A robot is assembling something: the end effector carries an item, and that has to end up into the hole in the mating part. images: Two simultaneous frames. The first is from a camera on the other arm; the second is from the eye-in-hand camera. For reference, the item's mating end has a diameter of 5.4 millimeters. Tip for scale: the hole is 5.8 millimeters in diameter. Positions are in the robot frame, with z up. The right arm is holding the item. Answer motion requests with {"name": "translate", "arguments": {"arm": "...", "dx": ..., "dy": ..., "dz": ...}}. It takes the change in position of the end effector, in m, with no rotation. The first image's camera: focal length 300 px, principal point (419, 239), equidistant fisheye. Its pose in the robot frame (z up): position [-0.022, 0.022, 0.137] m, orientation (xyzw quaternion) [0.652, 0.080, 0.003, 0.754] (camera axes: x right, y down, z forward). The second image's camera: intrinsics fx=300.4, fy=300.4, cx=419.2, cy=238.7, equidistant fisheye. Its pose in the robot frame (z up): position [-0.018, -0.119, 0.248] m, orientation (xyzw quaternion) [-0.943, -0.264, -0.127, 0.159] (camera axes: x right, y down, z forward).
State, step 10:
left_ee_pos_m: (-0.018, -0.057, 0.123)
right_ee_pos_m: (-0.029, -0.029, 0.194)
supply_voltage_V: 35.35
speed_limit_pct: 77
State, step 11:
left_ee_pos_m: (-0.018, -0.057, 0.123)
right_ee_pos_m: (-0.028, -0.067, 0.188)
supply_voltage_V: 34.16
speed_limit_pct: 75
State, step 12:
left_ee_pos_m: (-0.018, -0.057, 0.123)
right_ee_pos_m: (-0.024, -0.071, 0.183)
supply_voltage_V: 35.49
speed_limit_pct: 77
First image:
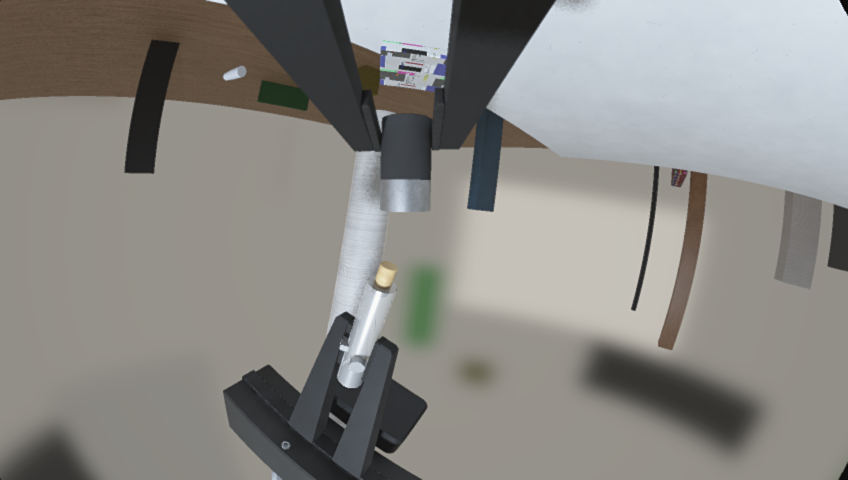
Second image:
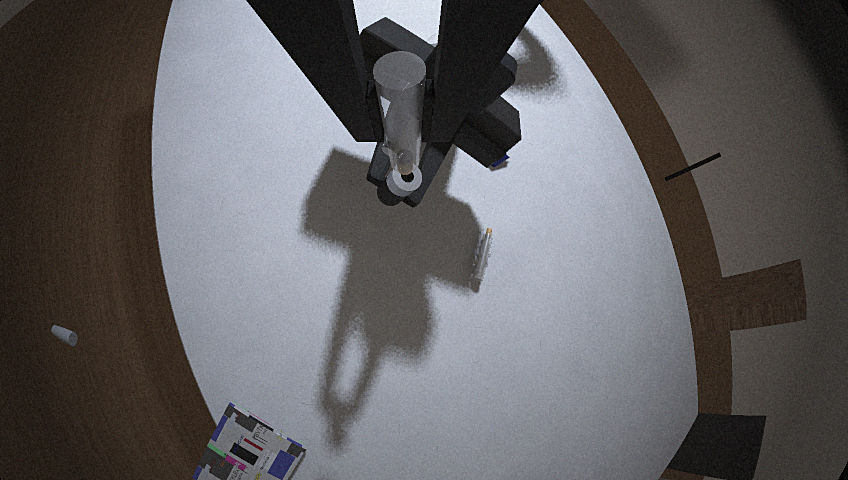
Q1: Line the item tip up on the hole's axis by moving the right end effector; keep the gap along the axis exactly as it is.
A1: {"name": "translate", "arguments": {"arm": "right", "dx": 0.004, "dy": 0.008, "dz": 0.000}}
